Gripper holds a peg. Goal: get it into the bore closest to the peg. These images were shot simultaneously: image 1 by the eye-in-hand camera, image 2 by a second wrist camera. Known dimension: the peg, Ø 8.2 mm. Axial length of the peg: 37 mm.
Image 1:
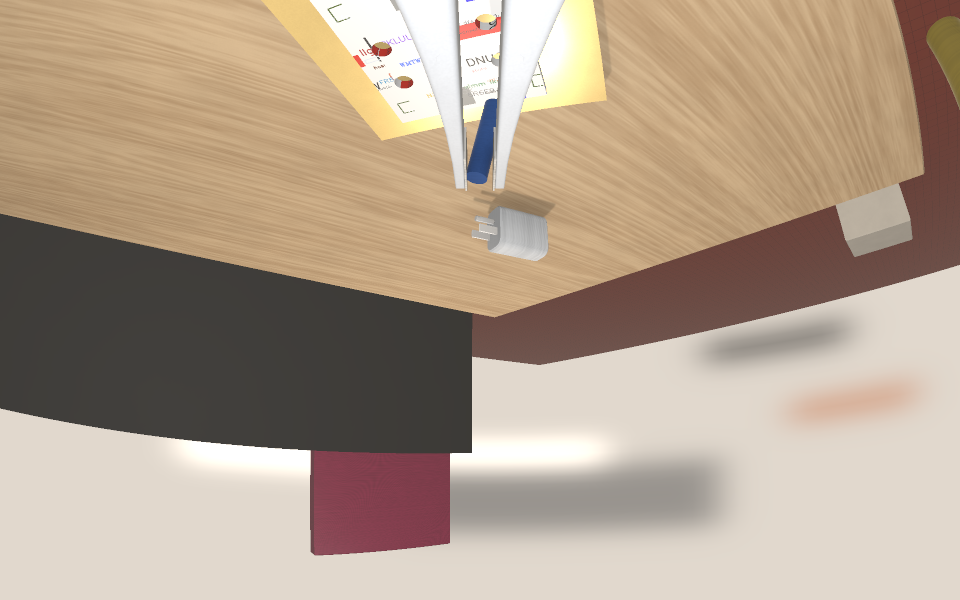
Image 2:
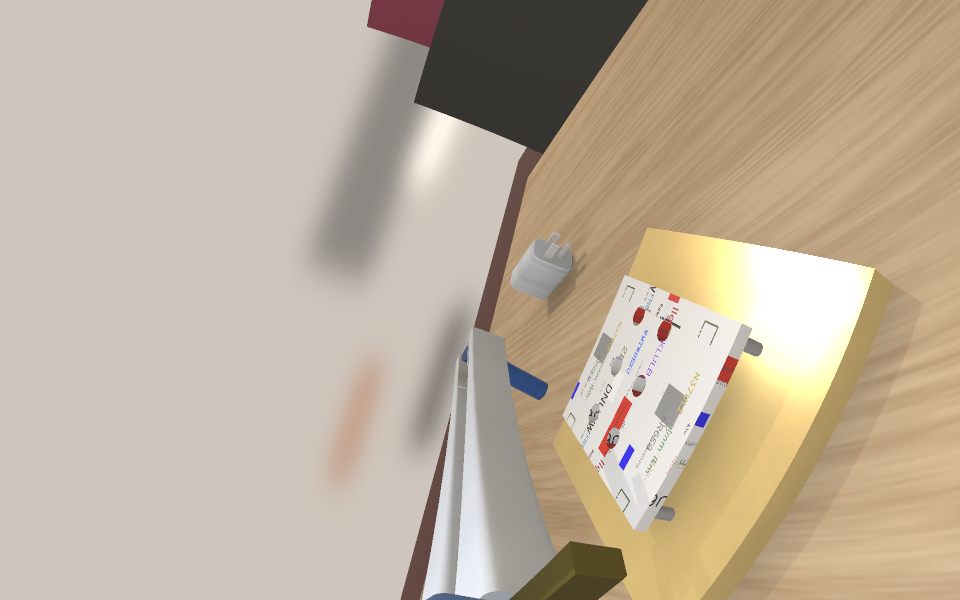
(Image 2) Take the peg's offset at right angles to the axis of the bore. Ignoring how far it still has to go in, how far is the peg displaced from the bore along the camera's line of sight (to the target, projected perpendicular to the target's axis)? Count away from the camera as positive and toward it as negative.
-2.3 mm
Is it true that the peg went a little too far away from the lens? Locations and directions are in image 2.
No
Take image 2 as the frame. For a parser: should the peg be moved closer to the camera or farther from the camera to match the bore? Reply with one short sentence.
It should be moved farther from the camera.
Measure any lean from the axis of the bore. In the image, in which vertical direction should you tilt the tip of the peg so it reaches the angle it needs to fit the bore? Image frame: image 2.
Up
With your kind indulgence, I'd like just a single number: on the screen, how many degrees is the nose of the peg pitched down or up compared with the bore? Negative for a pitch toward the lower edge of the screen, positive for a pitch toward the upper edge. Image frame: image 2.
-9°
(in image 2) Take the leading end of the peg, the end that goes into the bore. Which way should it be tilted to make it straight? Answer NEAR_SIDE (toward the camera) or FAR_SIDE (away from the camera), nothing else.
NEAR_SIDE
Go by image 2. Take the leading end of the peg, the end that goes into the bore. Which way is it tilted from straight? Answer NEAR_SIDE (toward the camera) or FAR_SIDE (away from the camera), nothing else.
FAR_SIDE
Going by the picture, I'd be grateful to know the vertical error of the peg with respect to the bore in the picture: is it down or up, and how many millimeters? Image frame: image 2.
Up, 2.5 mm
